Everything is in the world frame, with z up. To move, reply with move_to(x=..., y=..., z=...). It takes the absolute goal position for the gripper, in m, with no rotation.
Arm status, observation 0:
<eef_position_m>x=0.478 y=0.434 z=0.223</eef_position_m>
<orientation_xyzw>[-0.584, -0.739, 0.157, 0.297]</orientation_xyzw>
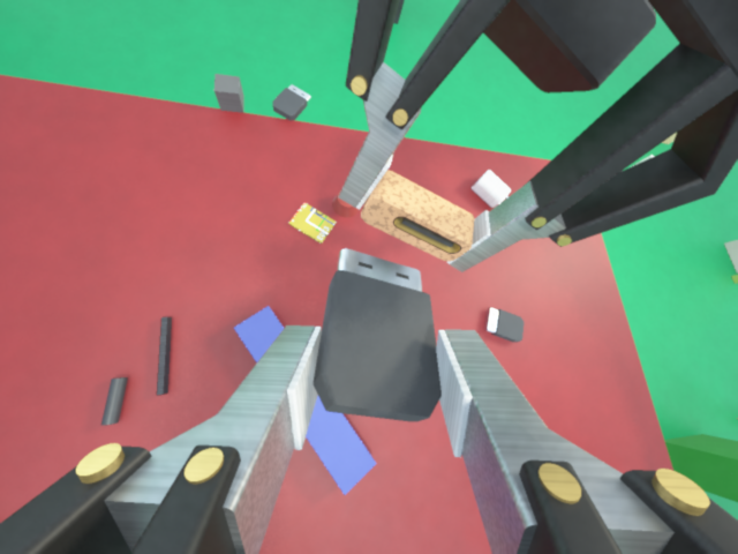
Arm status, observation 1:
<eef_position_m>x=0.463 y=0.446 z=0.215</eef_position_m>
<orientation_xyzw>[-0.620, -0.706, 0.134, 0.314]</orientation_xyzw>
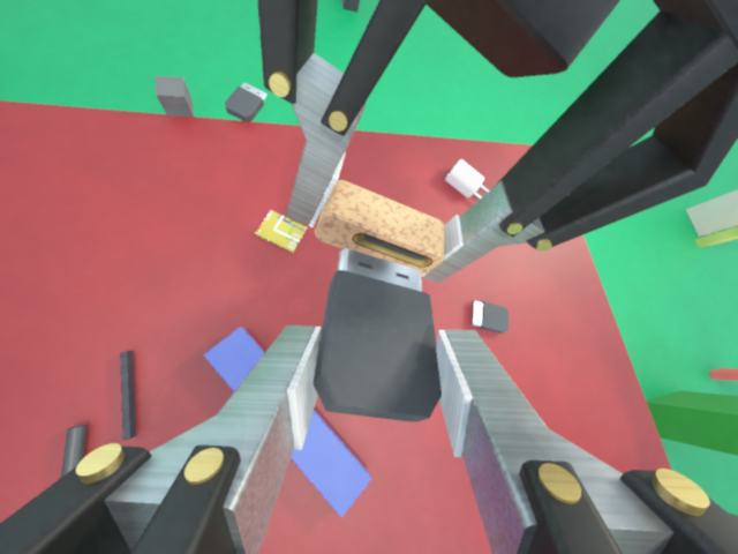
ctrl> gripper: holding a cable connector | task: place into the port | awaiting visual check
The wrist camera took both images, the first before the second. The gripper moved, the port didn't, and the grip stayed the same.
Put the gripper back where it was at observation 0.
move_to(x=0.478, y=0.434, z=0.223)
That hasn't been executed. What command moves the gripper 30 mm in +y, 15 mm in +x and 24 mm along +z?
move_to(x=0.478, y=0.476, z=0.239)
